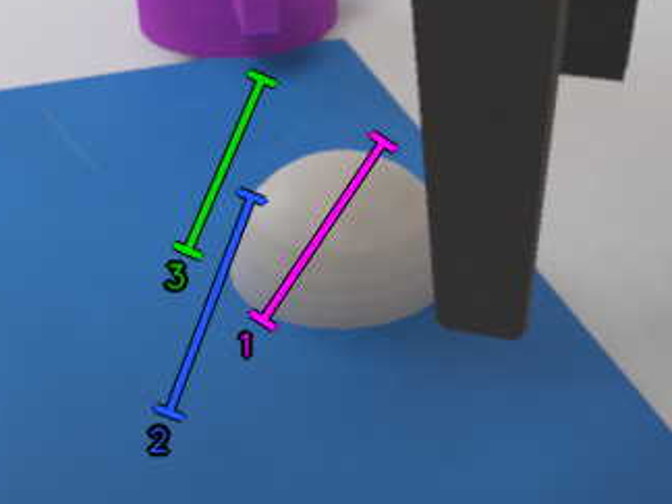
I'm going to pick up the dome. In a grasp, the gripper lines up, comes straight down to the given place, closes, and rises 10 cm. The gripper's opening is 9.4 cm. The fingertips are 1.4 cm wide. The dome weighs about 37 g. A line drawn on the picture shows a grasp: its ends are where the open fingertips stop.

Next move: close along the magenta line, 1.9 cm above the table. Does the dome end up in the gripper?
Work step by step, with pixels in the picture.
Open fingertips: [262, 320] and [383, 141]
Way in: clear.
The fingers overlap it by 1.2 cm from their tips.
They meet a corner or a slope.
That's too steep for friction to hold.
Answer: No.
